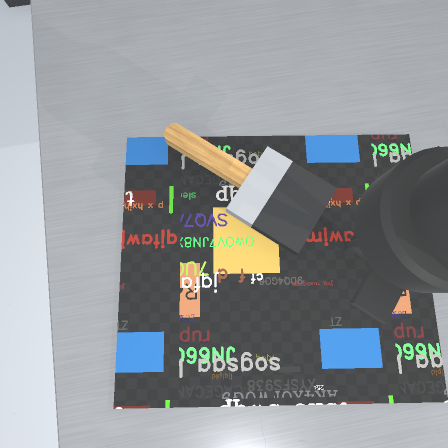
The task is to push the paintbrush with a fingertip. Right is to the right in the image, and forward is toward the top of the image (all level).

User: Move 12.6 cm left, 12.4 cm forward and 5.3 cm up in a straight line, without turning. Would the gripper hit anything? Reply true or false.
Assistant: false
